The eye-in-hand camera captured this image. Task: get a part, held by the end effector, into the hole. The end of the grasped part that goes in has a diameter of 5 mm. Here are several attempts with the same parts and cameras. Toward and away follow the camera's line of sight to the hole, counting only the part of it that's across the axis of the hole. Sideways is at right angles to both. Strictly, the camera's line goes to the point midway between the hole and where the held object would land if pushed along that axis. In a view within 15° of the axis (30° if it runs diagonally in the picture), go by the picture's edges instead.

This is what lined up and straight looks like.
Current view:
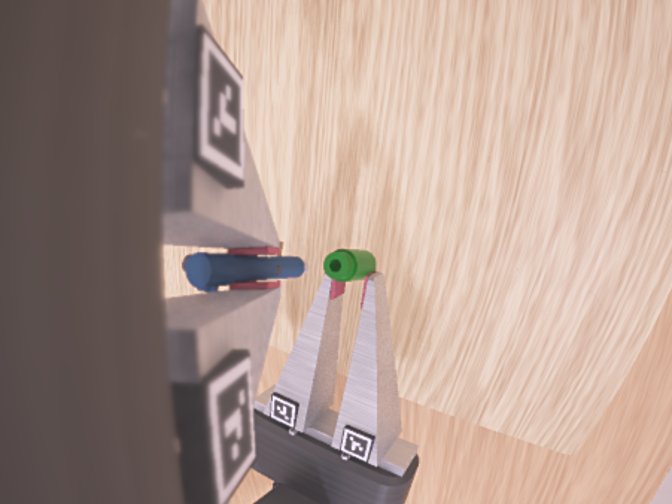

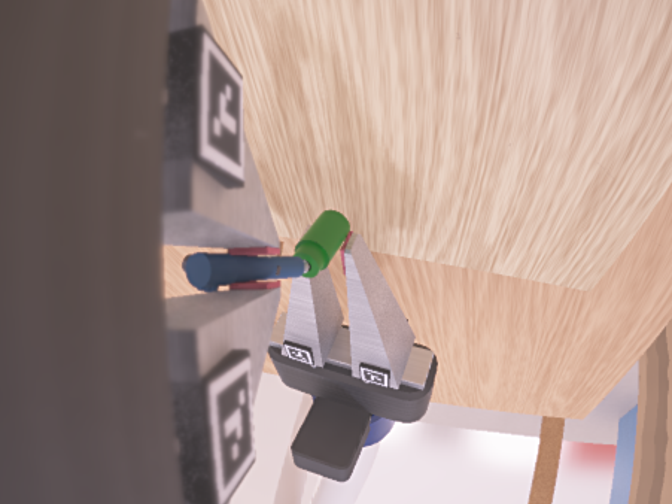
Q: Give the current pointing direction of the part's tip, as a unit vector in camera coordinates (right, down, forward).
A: [0.53, -0.03, 0.85]

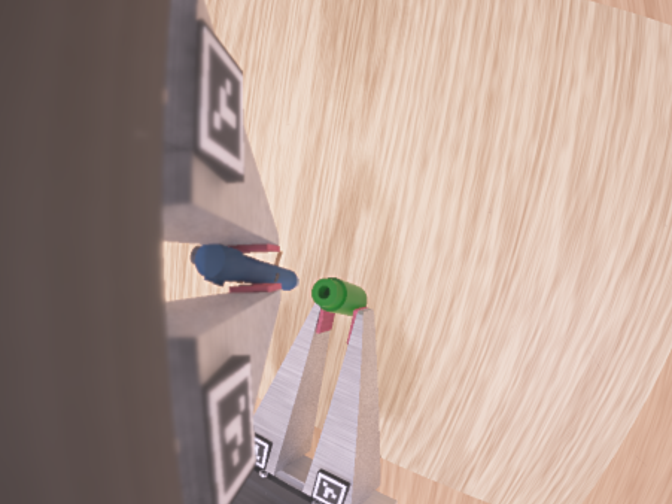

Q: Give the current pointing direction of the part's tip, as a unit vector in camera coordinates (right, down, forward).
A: [0.40, 0.12, 0.91]

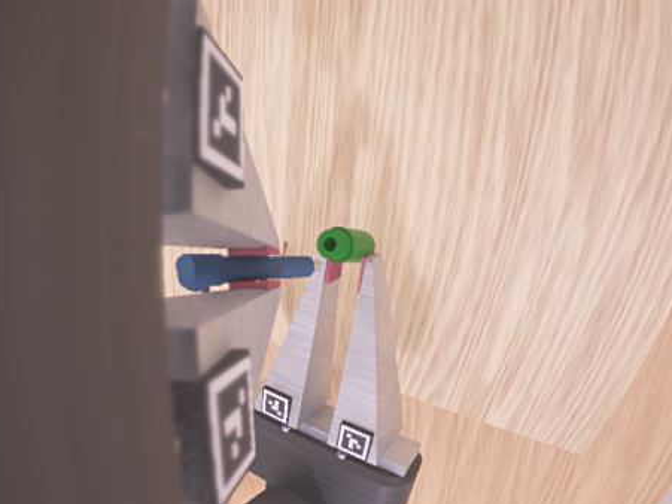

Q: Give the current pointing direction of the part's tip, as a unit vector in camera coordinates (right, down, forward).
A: [0.69, -0.04, 0.72]

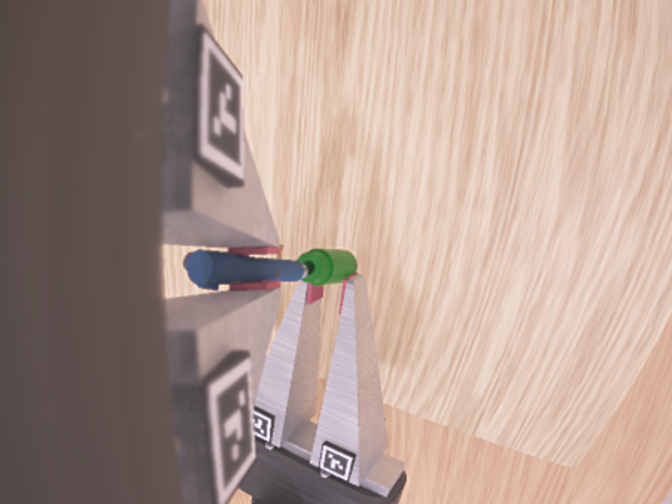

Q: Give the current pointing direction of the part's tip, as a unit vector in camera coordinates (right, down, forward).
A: [0.51, 0.01, 0.86]
